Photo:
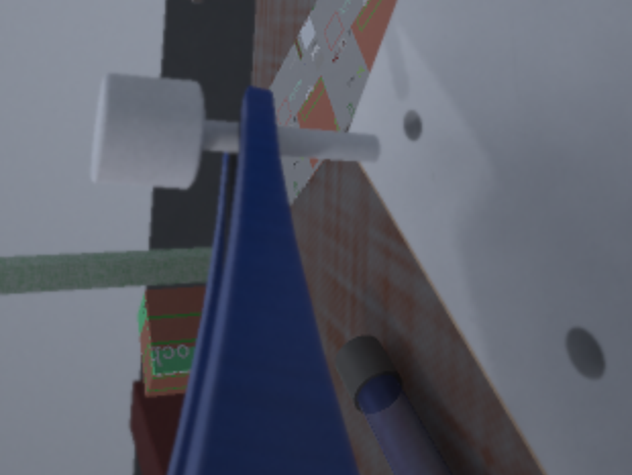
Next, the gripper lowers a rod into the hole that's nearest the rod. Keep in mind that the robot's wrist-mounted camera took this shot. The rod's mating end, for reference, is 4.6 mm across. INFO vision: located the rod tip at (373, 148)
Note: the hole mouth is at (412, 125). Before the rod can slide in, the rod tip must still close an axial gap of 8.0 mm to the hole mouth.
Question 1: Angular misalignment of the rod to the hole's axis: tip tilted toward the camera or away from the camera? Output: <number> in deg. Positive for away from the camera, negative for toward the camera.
-4
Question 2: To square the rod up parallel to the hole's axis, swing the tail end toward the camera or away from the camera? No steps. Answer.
Toward
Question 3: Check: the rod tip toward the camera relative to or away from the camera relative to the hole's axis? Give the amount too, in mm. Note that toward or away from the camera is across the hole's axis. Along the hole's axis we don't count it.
0.0 mm
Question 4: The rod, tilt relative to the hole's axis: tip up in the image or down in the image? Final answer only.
Down
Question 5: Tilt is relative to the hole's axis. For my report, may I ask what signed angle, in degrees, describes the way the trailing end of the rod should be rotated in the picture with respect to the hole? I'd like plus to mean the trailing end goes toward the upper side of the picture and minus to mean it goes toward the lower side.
-4°
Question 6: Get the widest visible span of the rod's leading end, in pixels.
28 px
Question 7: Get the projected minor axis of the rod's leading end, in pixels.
13 px
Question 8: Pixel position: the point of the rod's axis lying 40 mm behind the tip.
(136, 129)
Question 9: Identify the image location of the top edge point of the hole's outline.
(411, 109)
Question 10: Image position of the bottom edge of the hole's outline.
(413, 141)
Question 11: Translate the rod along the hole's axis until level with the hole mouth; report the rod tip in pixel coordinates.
(414, 148)
